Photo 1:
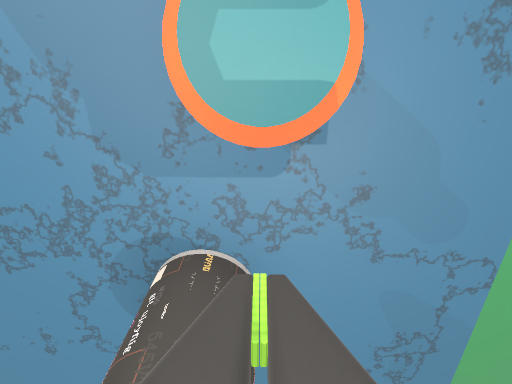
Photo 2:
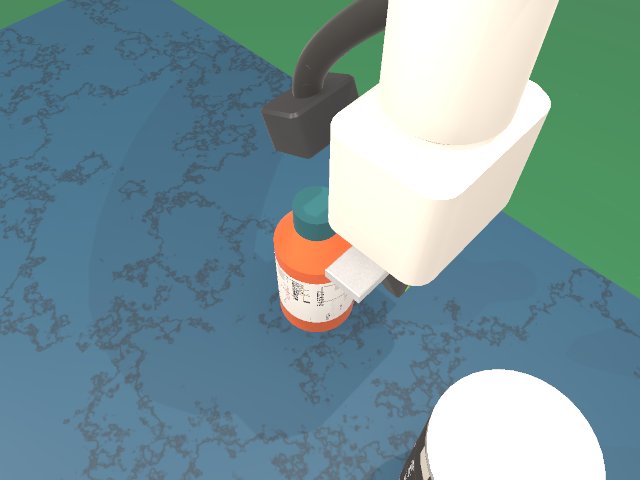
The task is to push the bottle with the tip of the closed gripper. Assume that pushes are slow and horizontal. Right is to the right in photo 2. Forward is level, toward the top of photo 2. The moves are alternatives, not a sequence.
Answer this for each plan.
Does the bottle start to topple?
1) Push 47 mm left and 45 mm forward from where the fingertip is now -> Yes.
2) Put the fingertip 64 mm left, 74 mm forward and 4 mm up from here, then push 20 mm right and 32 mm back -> Yes.
